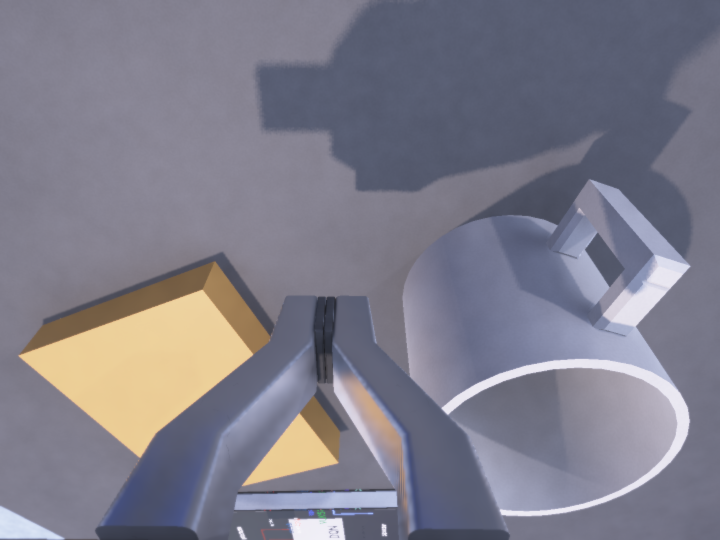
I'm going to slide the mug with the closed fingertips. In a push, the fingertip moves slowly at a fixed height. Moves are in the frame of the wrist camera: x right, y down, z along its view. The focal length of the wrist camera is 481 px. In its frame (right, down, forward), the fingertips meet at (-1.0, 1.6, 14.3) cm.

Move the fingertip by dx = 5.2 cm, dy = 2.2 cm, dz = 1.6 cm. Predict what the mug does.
It slides along with almost no turn.
